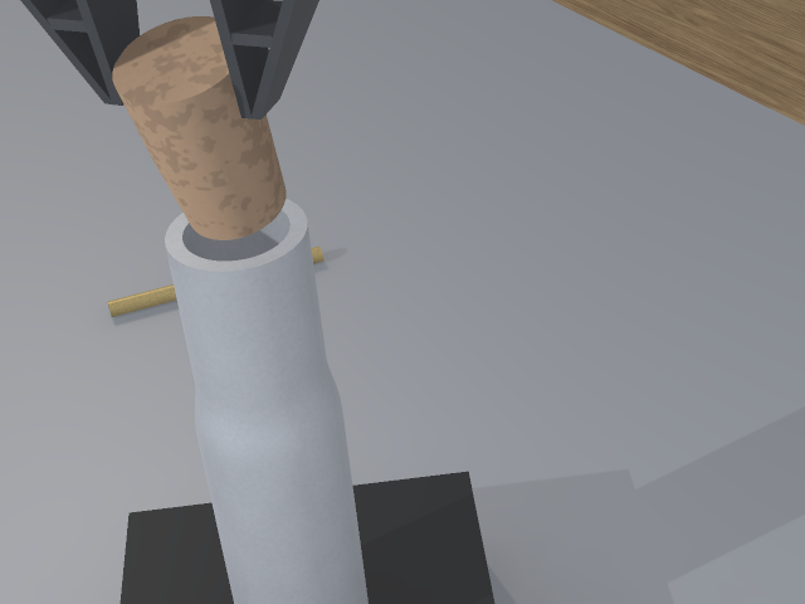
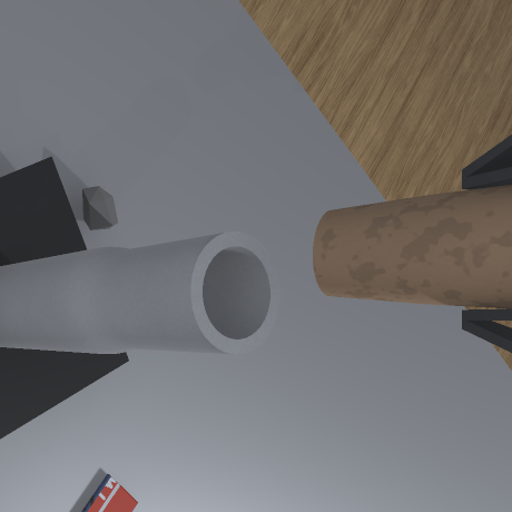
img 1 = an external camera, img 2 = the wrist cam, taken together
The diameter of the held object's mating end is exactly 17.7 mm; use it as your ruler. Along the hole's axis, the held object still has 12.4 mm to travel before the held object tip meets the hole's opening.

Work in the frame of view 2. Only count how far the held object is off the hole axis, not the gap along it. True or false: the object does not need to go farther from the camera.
True
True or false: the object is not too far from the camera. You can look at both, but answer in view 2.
False
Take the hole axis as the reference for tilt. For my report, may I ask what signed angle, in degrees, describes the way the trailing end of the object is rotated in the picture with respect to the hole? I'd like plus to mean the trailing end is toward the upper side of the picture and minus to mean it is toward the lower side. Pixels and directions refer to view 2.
-4°
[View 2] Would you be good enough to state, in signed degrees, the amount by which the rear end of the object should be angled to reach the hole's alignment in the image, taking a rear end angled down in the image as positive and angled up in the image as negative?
-4°
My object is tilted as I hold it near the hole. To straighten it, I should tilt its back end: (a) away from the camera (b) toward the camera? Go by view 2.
b
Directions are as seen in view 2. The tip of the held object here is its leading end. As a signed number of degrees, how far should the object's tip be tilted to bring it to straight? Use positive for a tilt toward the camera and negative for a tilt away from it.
-13°
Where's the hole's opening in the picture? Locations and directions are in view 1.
[236, 230]
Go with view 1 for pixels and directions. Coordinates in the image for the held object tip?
[237, 203]
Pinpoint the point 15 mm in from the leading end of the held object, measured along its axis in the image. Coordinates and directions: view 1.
[206, 130]
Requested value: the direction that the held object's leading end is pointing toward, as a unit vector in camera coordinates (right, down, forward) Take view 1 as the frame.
[0.20, 0.65, 0.73]
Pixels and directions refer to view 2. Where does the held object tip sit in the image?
[331, 253]
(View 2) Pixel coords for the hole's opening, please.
[237, 292]
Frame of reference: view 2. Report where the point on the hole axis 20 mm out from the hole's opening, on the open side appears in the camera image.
[334, 287]
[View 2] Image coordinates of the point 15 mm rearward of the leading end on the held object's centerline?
[429, 249]
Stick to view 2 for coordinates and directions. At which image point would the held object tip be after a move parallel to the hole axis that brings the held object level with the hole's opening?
[273, 259]
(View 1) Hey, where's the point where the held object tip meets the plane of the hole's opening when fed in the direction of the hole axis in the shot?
[248, 269]
